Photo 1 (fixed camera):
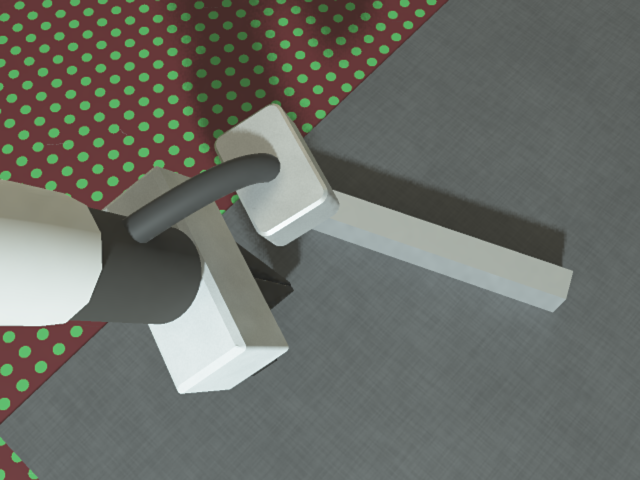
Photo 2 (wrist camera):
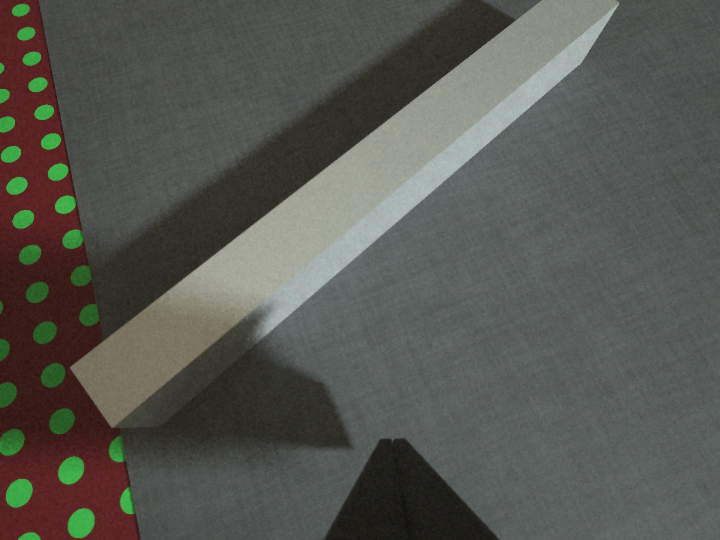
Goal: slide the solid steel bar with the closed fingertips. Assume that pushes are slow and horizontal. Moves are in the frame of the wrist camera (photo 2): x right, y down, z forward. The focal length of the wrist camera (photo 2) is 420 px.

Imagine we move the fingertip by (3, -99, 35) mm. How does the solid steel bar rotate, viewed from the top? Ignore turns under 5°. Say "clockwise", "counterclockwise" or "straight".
straight

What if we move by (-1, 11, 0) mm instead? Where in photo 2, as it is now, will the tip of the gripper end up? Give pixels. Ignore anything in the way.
(388, 502)
